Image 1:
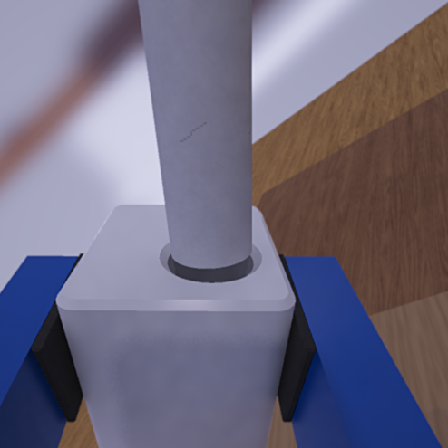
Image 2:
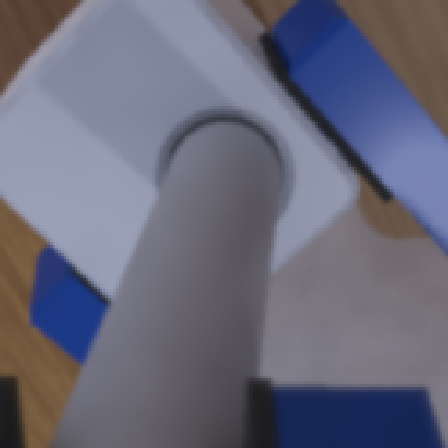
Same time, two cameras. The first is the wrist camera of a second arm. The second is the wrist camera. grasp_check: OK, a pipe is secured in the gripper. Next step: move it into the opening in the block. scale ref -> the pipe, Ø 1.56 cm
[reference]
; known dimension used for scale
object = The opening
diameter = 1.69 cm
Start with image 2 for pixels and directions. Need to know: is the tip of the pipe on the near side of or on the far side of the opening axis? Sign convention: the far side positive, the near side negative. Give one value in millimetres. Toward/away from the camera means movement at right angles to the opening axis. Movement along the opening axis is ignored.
-0.2
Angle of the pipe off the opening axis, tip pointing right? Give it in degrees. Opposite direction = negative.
+6
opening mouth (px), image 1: (210, 254)
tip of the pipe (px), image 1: (211, 249)
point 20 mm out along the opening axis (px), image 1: (212, 146)
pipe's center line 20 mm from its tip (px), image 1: (204, 139)
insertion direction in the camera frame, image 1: [-0.01, 0.85, 0.53]
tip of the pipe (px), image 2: (225, 179)
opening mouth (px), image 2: (225, 178)
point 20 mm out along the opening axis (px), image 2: (228, 228)
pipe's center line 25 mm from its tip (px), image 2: (207, 244)
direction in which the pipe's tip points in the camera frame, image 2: [0.09, -0.52, 0.85]
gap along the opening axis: 1.0 mm
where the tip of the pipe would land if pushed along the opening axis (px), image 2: (225, 176)
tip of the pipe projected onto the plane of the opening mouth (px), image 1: (211, 254)
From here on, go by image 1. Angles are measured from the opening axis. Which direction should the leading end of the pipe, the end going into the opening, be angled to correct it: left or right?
left
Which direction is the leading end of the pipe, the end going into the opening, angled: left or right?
right
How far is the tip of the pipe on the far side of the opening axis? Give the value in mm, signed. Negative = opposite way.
+0.2
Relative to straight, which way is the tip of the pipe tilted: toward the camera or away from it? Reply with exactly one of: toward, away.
toward
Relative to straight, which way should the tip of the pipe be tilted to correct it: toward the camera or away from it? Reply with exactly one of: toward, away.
away
